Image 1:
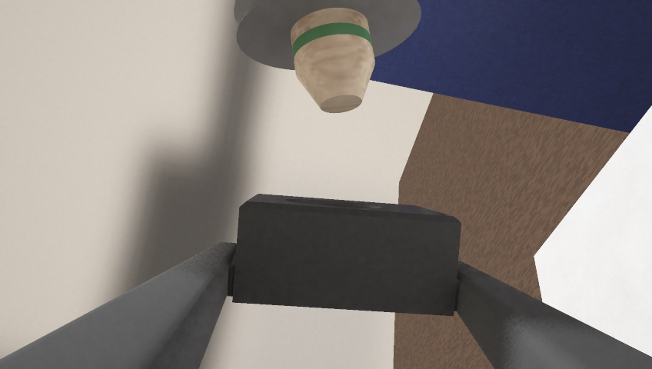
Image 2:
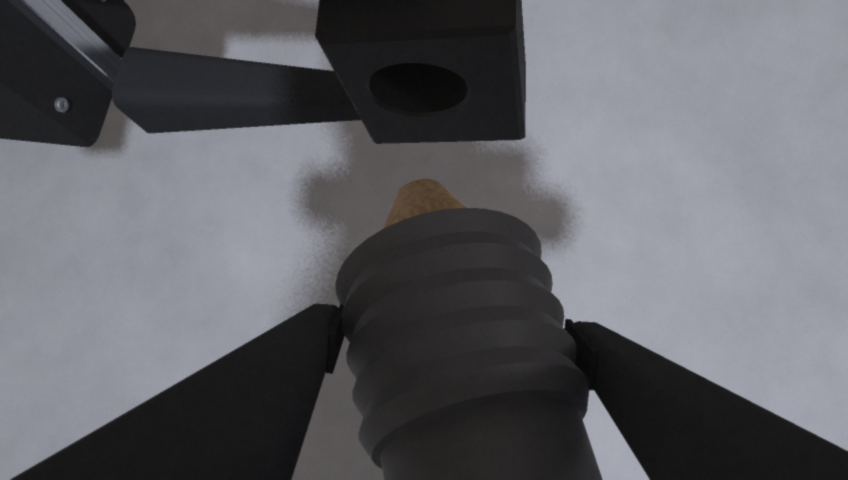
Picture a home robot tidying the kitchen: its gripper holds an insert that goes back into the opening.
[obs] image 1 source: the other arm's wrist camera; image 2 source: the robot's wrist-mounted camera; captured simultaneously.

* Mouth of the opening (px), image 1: (332, 203)
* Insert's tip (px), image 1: (341, 104)
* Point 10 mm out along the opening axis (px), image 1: (335, 169)
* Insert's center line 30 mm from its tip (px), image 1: (327, 17)
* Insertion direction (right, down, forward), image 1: [-0.08, 1.00, 0.02]
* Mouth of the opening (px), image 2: (418, 91)
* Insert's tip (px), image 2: (419, 194)
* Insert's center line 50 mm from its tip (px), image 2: (464, 375)
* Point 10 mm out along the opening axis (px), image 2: (415, 125)
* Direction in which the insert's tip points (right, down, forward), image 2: [-0.20, -0.83, 0.52]
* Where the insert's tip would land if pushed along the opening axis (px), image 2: (426, 92)
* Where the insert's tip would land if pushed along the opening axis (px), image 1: (333, 203)

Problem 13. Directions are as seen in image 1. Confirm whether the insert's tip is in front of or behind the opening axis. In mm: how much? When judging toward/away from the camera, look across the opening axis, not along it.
Behind, 2 mm

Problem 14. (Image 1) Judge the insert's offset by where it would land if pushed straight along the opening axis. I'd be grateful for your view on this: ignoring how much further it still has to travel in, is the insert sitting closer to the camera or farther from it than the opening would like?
farther

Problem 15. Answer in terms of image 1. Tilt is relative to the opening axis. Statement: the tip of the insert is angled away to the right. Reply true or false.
true

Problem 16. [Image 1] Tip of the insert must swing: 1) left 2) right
1

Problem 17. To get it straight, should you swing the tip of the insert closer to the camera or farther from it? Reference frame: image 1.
farther

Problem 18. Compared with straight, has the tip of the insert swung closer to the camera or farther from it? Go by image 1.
closer

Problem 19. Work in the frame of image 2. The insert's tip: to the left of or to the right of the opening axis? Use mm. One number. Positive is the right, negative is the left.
2

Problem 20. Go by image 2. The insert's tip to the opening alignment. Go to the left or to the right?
Left
